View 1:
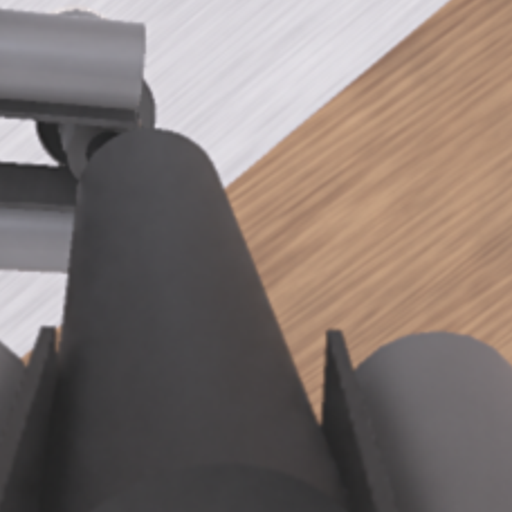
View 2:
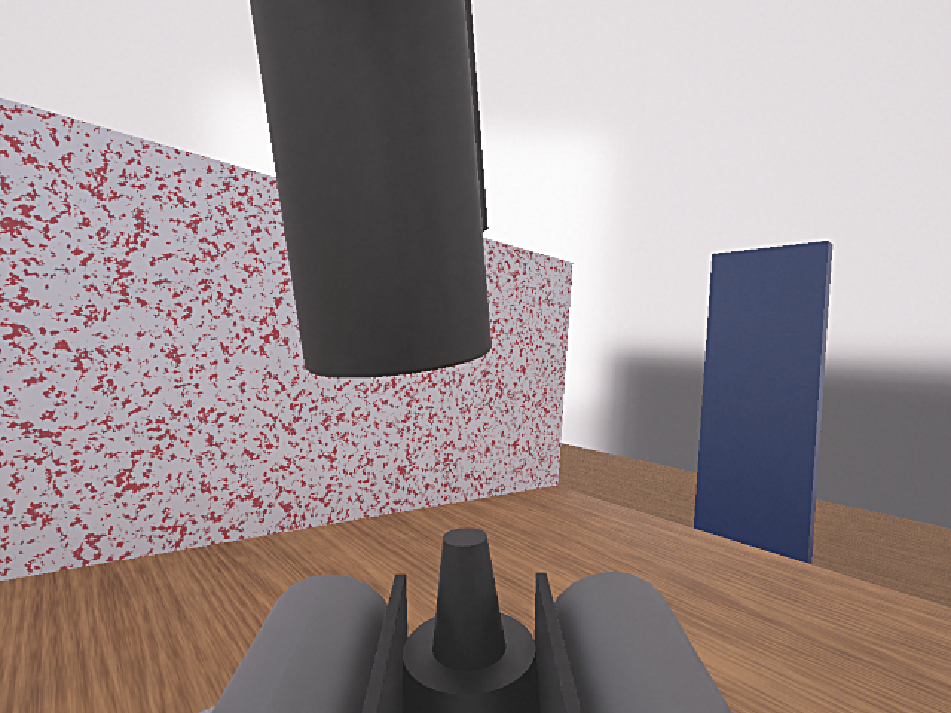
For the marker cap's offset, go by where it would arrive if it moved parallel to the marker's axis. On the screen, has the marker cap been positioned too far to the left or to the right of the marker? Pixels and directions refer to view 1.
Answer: It has been positioned too far to the right.
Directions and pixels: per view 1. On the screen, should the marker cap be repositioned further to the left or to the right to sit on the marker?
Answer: It should be repositioned further to the left.
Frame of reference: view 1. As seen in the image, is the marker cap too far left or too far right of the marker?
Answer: Too far right
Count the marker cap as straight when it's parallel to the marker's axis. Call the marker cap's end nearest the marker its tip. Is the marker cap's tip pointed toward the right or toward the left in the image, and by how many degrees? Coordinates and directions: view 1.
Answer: Toward the right, 6°
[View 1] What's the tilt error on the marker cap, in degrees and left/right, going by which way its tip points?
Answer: 6° right
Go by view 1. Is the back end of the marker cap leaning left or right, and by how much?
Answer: Left, 6°
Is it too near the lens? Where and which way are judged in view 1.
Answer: Yes
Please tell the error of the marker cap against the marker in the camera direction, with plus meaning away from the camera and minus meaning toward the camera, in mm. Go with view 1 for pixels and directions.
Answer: -4.5 mm
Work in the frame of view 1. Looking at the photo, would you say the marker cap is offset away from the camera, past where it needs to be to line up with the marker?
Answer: No
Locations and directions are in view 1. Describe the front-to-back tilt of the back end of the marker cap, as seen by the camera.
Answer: Leaning toward the camera
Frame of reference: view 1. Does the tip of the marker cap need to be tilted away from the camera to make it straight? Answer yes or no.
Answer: no
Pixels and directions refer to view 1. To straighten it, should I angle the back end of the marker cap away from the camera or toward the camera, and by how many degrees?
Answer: Away from the camera, 6 degrees
